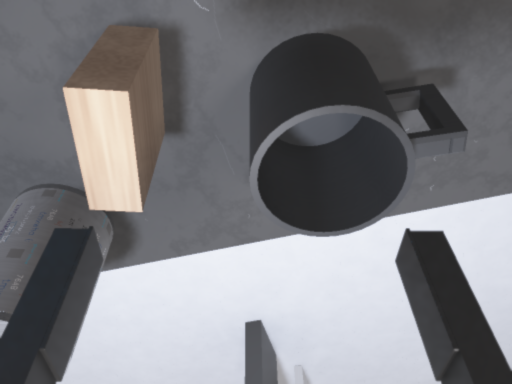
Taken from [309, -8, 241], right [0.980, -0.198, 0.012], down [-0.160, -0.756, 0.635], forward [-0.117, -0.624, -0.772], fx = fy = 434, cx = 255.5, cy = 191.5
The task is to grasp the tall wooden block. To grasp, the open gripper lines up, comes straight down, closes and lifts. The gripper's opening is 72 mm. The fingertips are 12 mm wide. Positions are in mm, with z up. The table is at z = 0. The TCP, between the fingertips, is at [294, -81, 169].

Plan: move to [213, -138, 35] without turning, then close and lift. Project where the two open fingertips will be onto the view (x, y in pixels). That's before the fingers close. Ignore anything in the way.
[70, 163] and [195, 164]

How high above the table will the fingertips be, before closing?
35 mm

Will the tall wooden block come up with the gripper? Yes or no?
Yes
